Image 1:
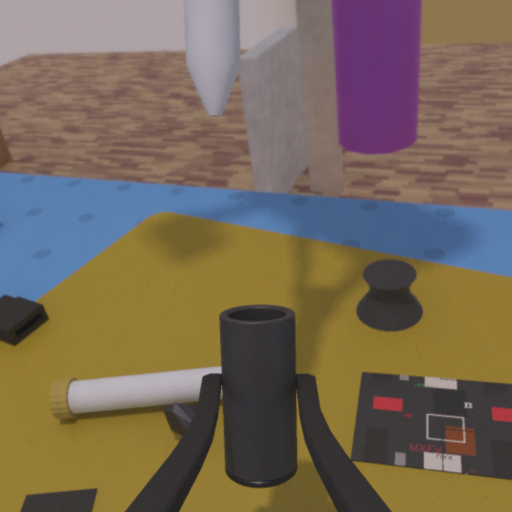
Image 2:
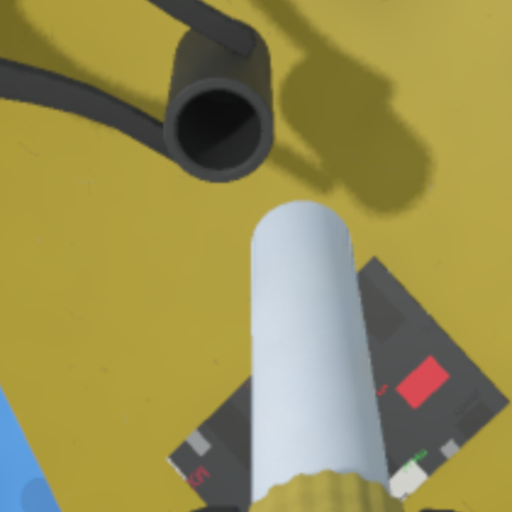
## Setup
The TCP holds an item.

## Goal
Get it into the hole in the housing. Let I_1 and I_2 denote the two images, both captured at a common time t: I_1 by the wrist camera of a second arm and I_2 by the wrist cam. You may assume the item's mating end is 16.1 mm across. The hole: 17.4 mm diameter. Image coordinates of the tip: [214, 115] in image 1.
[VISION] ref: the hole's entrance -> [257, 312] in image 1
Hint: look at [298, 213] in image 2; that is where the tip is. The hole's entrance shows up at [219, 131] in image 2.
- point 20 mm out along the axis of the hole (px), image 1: [255, 246]
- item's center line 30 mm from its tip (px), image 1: [212, 10]
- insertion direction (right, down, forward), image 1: [0.02, 0.99, 0.17]
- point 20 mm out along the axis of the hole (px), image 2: [217, 164]
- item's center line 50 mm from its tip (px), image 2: [309, 349]
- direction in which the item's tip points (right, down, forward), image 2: [-0.07, -0.37, 0.93]
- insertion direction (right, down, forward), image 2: [-0.07, -0.36, 0.93]
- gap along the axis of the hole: 58.7 mm
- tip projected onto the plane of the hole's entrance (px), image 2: [289, 107]
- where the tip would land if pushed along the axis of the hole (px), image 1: [221, 305]
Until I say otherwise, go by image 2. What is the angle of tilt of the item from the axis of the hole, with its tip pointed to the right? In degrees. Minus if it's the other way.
0
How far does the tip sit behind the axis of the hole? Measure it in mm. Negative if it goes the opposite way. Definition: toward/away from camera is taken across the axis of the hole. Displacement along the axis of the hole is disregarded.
-5.1
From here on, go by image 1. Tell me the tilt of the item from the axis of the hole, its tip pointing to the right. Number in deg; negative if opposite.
-1
